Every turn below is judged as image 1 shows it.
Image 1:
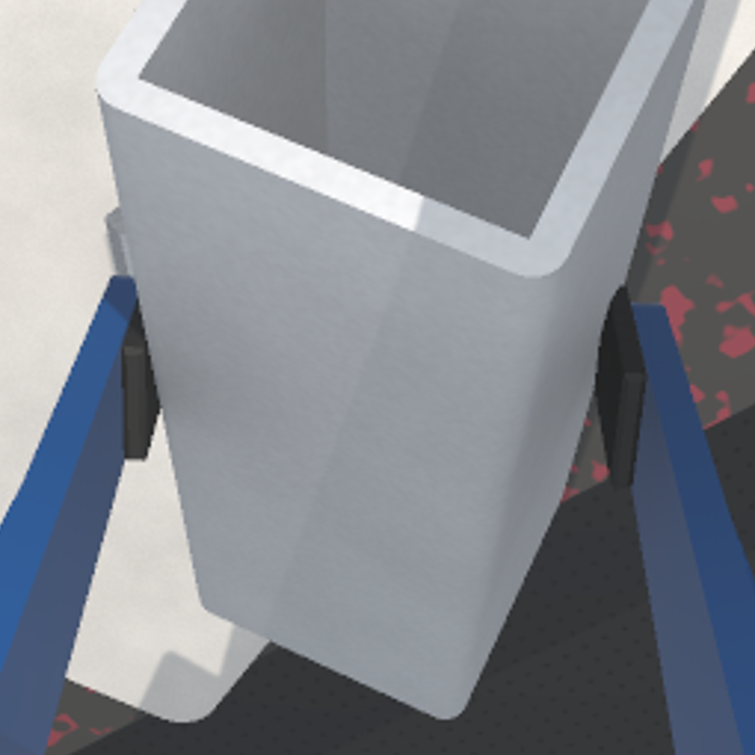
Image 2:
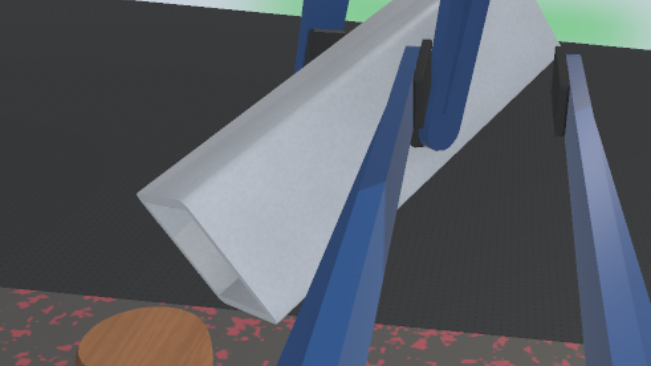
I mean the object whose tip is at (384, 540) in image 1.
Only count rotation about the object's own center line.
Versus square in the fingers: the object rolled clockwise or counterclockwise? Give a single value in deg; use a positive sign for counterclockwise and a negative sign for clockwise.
-22.4
